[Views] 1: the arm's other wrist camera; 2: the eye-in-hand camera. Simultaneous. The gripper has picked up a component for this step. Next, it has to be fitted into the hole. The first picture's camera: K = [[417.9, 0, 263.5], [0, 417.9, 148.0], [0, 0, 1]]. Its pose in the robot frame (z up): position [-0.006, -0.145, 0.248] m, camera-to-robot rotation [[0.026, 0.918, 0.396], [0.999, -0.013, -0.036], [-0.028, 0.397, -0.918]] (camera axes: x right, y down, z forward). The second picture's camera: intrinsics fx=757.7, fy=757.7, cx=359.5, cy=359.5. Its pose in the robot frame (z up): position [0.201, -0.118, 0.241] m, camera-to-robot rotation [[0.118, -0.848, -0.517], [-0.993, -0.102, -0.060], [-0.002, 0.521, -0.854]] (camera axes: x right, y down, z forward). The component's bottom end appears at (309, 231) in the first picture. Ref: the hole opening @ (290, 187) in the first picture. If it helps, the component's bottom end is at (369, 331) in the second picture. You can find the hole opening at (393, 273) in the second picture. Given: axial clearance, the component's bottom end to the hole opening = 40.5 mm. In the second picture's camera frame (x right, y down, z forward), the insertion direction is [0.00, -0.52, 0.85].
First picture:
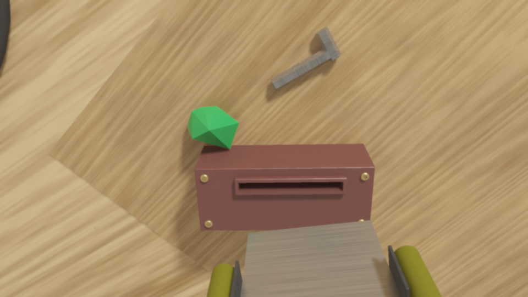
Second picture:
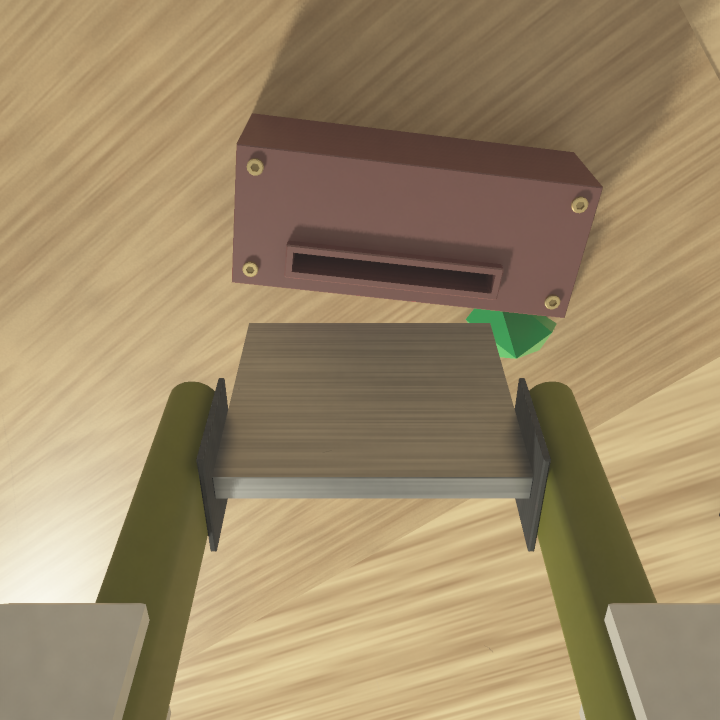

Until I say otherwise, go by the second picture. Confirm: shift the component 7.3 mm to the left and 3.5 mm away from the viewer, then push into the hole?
Not yet. That move goes the wrong way. Turn the component 6.8° clockwise, as seen from its back end. Move the component 7.3 mm to the right and 3.5 mm away from the viewer. Then slide it straight in.
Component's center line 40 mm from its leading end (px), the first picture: (316, 287)
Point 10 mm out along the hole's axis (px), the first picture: (291, 195)
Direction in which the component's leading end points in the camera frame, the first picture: [0.03, -0.37, 0.93]
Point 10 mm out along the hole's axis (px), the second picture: (395, 288)
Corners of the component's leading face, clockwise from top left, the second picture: (249, 322), (490, 322), (488, 341), (250, 341)
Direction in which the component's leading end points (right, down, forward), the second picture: [0.00, -0.55, 0.84]
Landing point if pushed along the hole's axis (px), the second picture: (368, 264)
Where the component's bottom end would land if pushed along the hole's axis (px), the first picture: (304, 190)
